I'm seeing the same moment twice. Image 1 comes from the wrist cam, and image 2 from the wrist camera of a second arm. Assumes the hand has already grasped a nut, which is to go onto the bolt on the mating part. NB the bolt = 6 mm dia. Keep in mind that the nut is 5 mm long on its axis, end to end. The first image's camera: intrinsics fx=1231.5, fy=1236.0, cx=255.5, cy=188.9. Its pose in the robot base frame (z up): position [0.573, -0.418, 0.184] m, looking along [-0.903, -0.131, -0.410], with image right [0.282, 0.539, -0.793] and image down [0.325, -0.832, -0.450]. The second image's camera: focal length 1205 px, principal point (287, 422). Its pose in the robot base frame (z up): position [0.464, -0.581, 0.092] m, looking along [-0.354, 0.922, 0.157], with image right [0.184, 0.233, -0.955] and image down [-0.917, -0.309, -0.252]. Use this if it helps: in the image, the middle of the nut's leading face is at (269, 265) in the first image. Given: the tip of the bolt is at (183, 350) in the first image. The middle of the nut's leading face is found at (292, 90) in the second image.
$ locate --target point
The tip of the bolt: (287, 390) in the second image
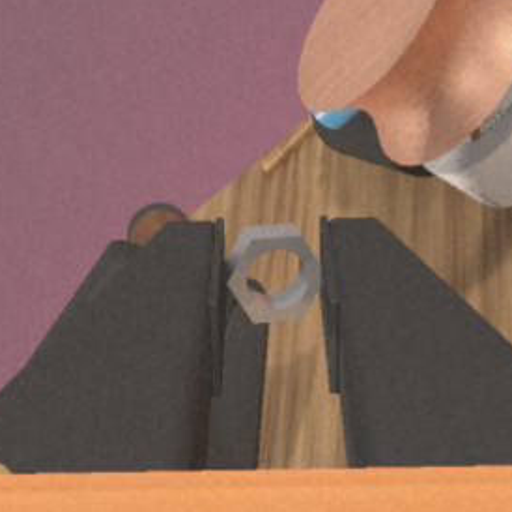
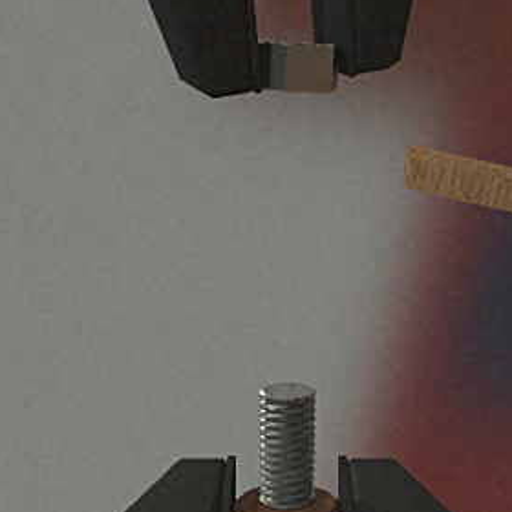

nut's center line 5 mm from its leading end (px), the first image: (277, 279)
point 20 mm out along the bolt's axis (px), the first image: (195, 409)
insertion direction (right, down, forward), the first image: [-0.13, -0.24, 0.96]
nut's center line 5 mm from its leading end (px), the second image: (294, 44)
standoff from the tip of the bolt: 29 mm
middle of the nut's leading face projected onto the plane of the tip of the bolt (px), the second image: (290, 336)
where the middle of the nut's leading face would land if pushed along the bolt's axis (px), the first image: (238, 201)
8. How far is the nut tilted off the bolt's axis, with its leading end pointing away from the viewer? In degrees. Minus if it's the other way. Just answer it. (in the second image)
0
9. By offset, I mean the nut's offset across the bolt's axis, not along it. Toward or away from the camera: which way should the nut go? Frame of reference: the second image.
Toward the camera
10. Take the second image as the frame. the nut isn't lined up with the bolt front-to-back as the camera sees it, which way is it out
back, away from the camera
